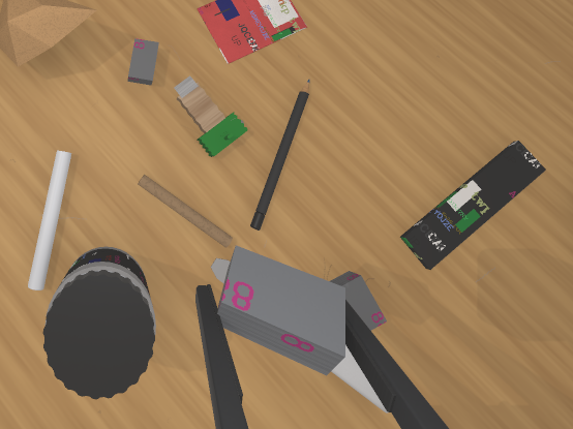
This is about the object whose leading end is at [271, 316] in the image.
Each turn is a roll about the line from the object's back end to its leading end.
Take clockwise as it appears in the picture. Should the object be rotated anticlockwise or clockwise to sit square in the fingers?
anticlockwise

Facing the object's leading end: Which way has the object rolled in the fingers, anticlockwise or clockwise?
anticlockwise

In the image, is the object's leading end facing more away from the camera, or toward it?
away
